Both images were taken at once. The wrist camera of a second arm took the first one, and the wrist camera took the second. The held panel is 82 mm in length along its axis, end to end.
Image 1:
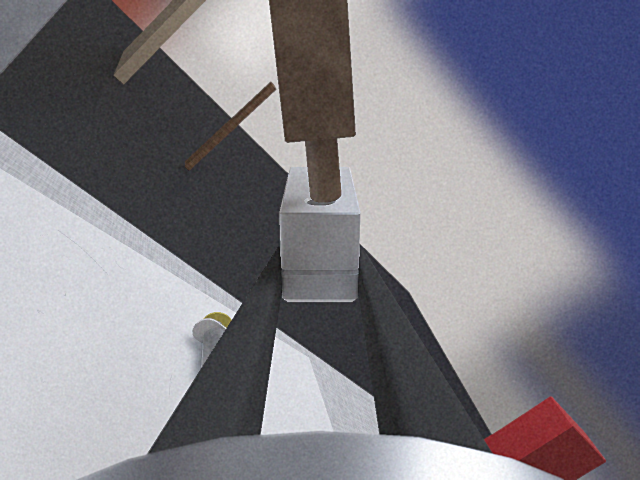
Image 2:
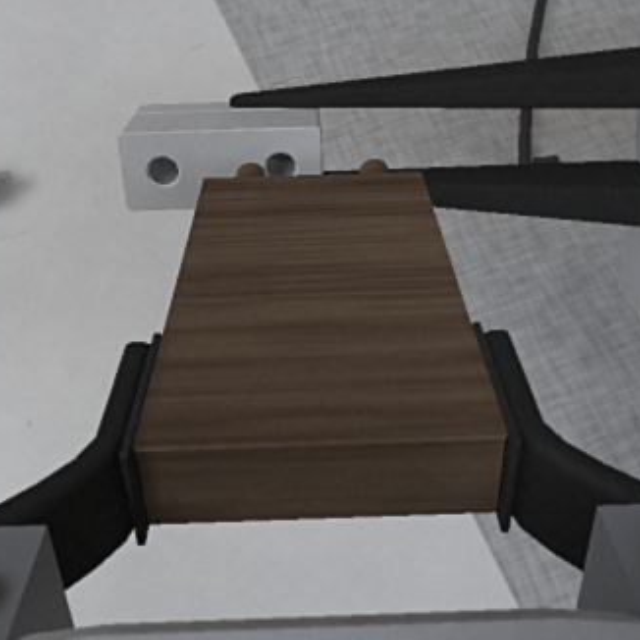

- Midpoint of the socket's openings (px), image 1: [319, 186]
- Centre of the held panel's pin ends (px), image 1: [325, 182]
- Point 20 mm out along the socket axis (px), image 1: [319, 111]
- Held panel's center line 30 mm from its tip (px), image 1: [313, 42]
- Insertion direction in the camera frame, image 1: [0.00, 0.93, 0.37]
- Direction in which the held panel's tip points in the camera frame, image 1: [0.09, 0.93, 0.36]
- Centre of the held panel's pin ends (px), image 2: [312, 172]
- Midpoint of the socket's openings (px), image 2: [222, 170]
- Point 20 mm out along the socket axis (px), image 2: [212, 206]
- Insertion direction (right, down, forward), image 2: [-0.03, -0.36, 0.93]
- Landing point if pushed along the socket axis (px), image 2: [312, 161]
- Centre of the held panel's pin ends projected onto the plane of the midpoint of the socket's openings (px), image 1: [325, 209]
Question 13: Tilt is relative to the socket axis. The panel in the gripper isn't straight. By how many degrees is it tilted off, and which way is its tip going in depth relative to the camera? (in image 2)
5°, tip toward the camera
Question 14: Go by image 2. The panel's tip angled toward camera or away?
toward
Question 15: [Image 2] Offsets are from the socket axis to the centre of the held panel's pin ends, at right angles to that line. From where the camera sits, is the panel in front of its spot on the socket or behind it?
in front
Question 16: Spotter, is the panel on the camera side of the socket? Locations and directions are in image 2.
Yes
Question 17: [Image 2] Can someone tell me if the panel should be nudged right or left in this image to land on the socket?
It should be nudged left.
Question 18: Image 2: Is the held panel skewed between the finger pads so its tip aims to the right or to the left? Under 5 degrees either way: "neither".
neither
